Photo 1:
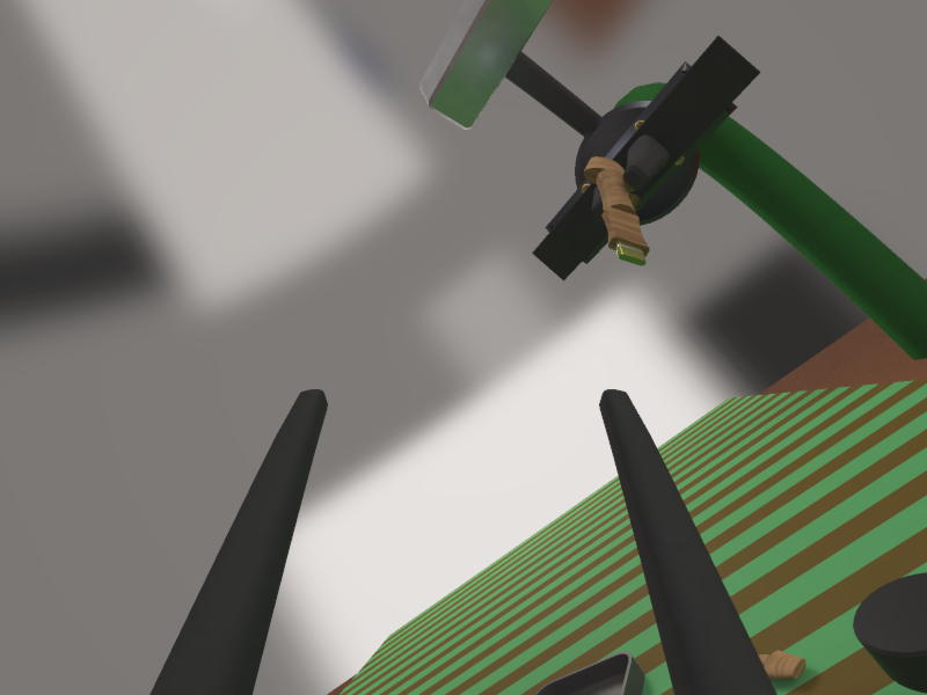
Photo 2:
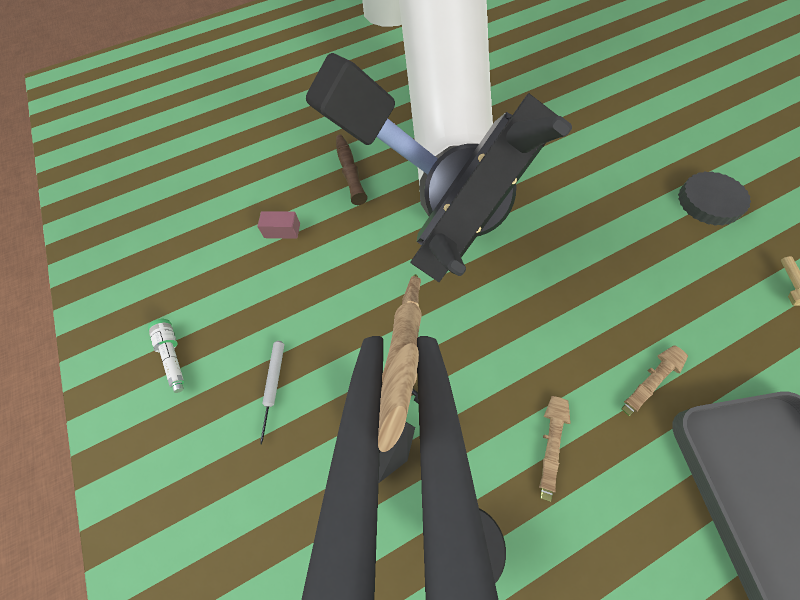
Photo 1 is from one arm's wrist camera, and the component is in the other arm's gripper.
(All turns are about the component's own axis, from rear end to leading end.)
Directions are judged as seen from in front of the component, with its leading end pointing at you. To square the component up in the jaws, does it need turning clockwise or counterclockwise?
clockwise

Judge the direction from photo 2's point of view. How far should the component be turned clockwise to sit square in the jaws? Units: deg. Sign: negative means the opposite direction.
-19

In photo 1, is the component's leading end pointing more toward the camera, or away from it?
toward

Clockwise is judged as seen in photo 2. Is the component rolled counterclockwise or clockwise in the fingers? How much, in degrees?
clockwise, 19 degrees
